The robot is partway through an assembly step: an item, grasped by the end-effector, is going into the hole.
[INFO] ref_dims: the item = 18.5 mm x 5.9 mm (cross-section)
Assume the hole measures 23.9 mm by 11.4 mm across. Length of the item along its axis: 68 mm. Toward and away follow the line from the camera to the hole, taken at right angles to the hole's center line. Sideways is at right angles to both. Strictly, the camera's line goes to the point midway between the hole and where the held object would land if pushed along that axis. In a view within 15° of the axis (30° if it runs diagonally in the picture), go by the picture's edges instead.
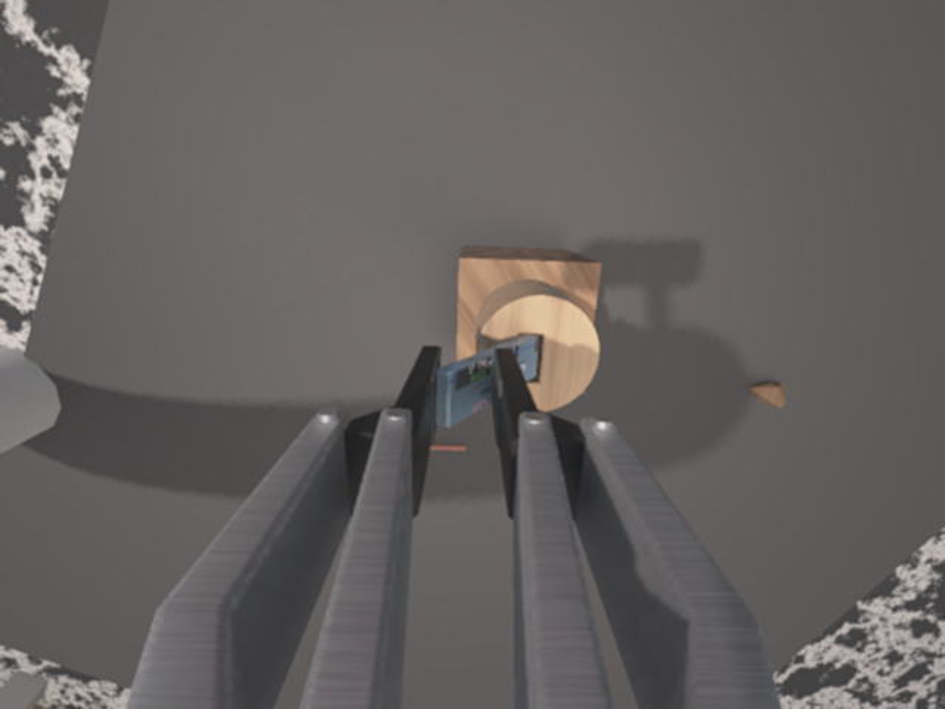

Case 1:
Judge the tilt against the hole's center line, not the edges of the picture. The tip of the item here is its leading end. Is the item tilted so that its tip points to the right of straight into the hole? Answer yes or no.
yes
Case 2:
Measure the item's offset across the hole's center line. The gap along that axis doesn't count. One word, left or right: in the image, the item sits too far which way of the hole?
right
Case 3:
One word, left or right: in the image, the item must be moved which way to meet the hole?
left
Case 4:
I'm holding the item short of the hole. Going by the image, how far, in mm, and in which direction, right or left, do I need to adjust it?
2 mm, left
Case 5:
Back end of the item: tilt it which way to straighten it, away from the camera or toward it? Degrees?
Away from the camera, 18.1°
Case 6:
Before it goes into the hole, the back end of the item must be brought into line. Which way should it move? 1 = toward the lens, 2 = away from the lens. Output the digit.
2
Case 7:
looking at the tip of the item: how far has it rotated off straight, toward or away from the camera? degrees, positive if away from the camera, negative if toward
+18.1°
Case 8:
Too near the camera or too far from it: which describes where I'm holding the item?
Too near the camera.
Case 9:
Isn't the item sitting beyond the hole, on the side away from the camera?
No
